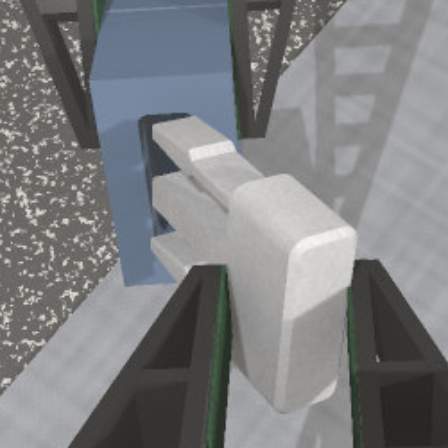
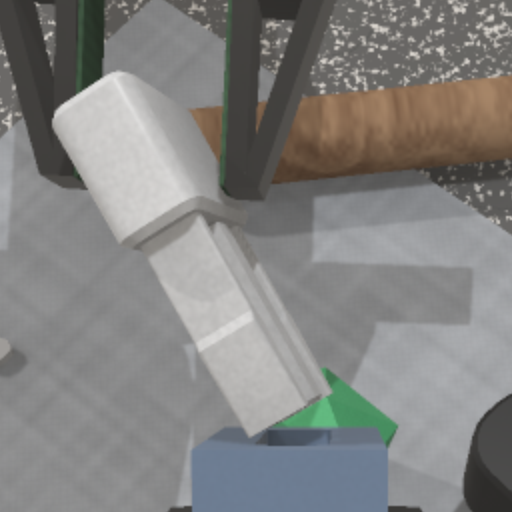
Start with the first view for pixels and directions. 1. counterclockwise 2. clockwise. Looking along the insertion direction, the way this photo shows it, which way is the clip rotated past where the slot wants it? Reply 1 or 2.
2

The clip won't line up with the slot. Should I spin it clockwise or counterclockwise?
Spin it 8° counterclockwise.

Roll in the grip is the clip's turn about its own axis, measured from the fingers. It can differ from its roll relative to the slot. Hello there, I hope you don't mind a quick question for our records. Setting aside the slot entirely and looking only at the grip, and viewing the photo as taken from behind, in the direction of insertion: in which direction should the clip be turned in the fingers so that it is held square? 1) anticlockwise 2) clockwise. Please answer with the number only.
1

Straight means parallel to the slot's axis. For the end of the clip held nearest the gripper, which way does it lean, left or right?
right

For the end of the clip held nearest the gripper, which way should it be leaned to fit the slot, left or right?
left

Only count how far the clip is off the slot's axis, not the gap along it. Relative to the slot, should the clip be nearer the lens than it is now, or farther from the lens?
Farther

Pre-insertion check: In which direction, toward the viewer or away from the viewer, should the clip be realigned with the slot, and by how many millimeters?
Away from the viewer, 2.1 mm

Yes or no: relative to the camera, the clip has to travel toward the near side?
No
